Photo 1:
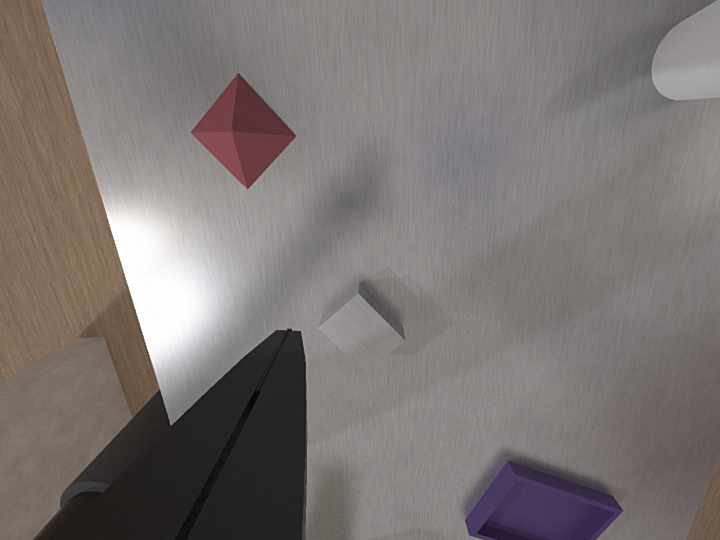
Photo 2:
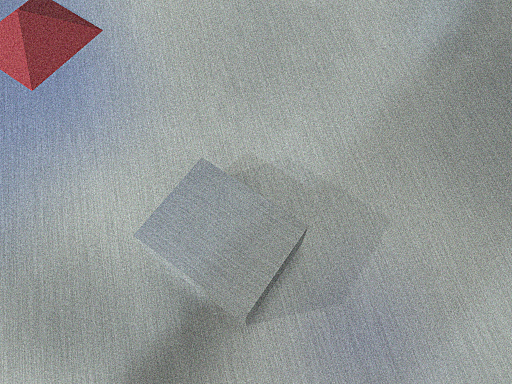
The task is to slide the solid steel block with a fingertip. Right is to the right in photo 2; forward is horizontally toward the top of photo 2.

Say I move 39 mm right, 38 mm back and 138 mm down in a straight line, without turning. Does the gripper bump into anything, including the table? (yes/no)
yes
